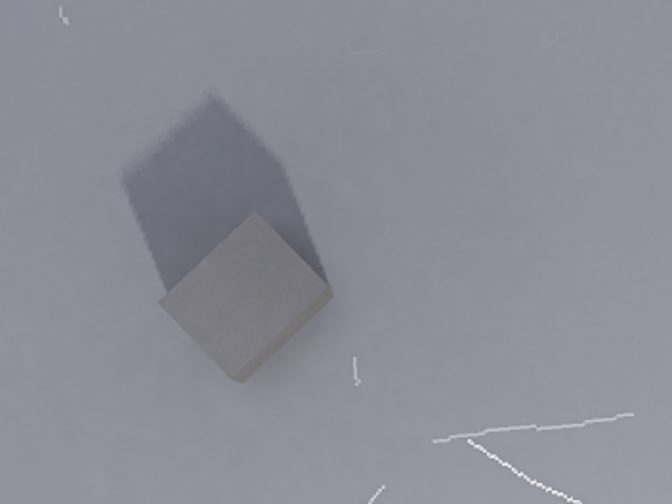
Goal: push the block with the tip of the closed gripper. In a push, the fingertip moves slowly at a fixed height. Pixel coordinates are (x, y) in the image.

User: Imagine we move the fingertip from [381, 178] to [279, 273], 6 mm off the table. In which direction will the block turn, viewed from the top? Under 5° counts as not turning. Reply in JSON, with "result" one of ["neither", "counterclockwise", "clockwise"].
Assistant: {"result": "neither"}
